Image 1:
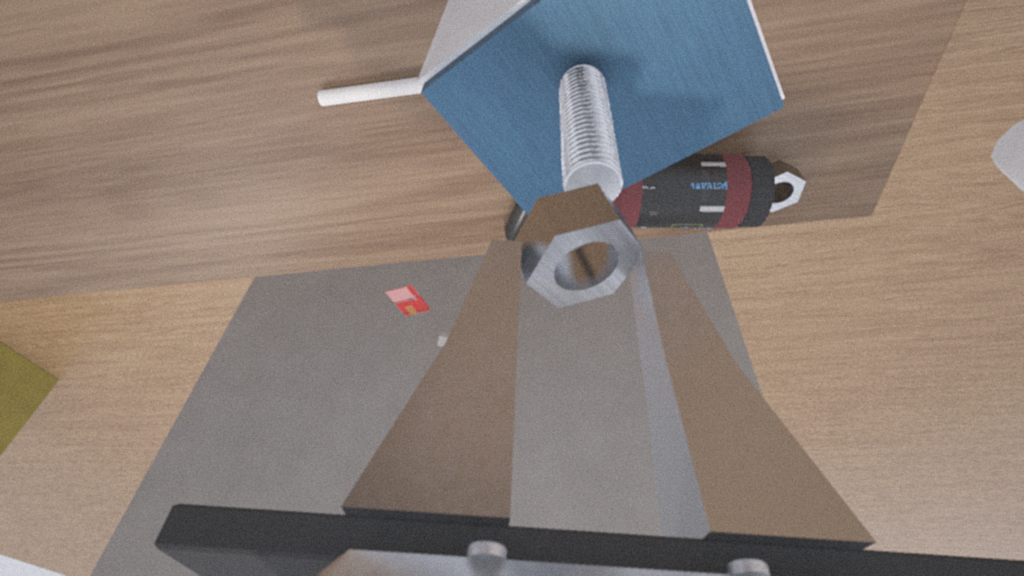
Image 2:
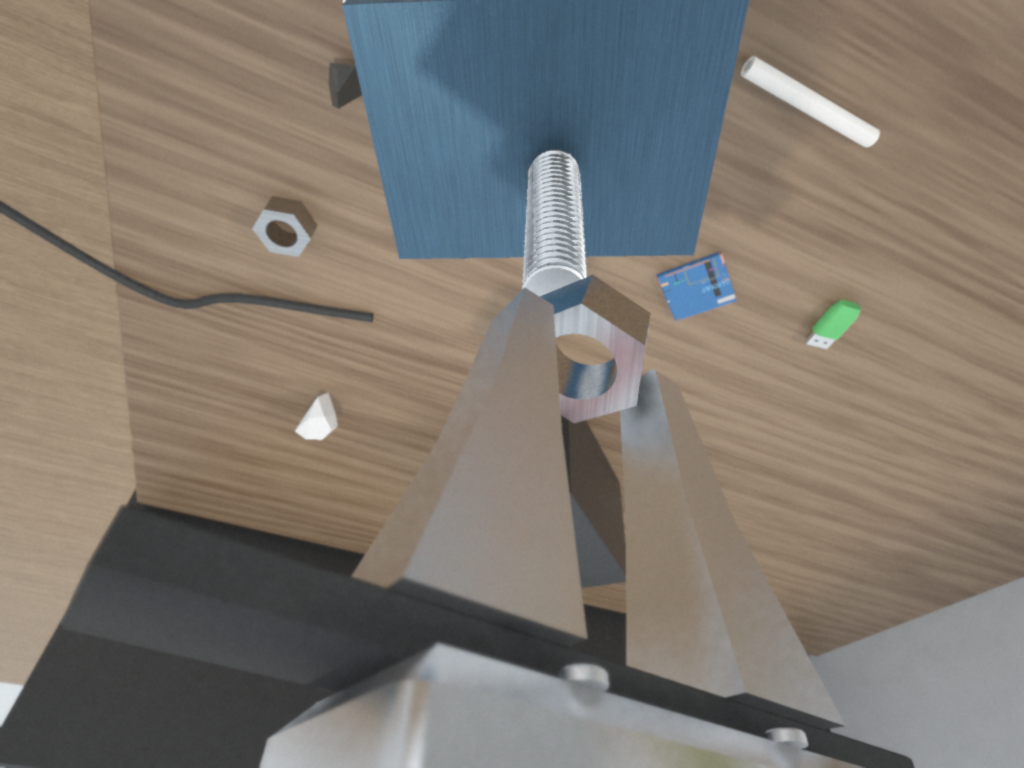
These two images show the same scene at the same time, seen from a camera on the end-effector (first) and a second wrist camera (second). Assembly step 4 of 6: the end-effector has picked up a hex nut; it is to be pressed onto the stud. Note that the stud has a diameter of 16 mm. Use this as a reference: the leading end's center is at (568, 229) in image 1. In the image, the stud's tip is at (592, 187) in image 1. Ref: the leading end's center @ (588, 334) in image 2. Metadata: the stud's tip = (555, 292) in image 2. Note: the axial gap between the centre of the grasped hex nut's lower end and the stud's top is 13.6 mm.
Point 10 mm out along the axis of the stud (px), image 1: (595, 210)
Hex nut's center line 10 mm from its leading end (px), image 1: (581, 256)
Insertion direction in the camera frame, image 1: [0.05, -0.73, 0.68]
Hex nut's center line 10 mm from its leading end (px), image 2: (580, 358)
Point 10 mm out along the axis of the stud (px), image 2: (555, 320)
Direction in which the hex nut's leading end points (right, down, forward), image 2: [0.27, -0.57, 0.78]
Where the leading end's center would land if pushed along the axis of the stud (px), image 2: (586, 296)
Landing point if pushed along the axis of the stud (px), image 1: (566, 197)
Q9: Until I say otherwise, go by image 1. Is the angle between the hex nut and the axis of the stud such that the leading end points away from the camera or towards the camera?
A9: Towards
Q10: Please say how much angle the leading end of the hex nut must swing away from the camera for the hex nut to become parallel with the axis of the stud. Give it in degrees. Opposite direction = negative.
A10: 4.5
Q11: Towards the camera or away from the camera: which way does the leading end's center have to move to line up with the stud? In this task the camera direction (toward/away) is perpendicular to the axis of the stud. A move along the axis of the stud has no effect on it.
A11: Towards
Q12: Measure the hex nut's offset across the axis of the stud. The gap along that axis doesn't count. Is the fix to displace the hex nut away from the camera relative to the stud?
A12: No
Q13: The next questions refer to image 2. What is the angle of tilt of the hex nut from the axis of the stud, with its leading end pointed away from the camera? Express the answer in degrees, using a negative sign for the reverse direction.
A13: 12.2
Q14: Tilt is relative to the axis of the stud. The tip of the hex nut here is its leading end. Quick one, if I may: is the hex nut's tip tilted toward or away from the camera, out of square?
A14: Away
